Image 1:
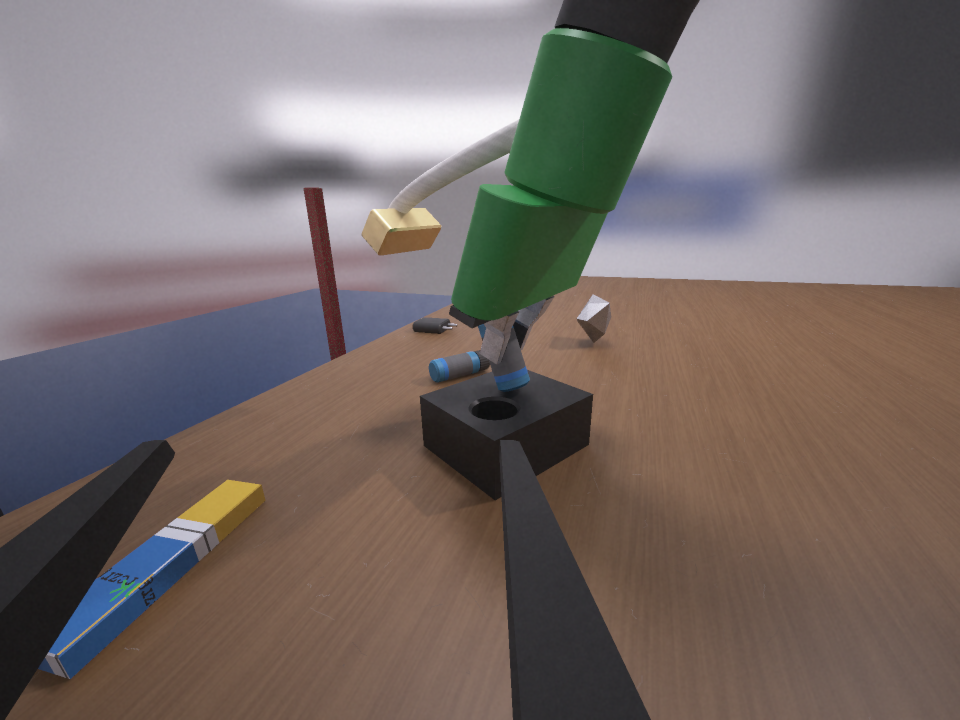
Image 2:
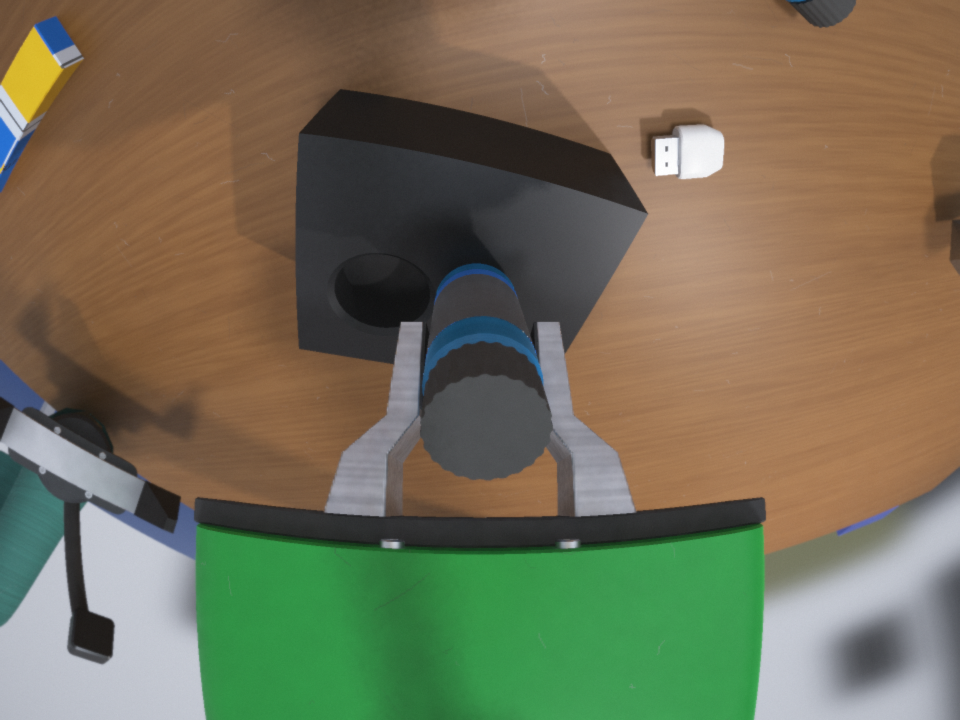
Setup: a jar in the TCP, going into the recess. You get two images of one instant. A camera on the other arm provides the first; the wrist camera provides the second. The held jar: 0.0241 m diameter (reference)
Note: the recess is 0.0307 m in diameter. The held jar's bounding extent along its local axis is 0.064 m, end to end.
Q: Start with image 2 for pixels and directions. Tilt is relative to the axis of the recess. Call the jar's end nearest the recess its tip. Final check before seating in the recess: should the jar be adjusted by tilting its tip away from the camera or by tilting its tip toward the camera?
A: It should be adjusted by tilting its tip 22° toward the camera.

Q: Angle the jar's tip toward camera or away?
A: toward

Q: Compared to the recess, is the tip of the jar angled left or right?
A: Right.

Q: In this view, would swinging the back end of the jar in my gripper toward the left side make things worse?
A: Yes

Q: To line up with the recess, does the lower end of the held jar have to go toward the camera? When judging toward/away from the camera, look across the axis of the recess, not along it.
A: No

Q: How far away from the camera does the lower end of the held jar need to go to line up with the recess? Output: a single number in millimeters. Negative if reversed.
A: +6.0
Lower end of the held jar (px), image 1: x=514, y=386
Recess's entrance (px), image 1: x=494, y=407
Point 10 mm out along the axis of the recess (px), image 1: x=494, y=394
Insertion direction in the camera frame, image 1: [0.02, 0.94, 0.34]
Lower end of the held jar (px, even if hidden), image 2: x=475, y=300
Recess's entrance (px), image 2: x=380, y=297
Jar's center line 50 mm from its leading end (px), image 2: x=483, y=389
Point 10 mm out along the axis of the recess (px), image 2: x=376, y=320
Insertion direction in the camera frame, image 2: [-0.02, -0.76, 0.65]
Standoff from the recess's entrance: 3.8 mm
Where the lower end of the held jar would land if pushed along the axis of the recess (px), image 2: x=475, y=292
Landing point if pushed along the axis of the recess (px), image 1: x=514, y=391

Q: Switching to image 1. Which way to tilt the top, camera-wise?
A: Toward the camera.

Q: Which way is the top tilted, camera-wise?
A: Away from the camera.

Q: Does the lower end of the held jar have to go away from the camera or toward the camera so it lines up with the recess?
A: Toward
